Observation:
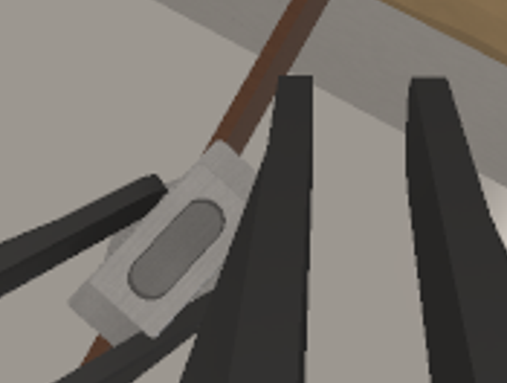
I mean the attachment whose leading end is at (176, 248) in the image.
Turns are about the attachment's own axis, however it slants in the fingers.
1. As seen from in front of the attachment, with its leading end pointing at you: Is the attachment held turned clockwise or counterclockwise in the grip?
counterclockwise
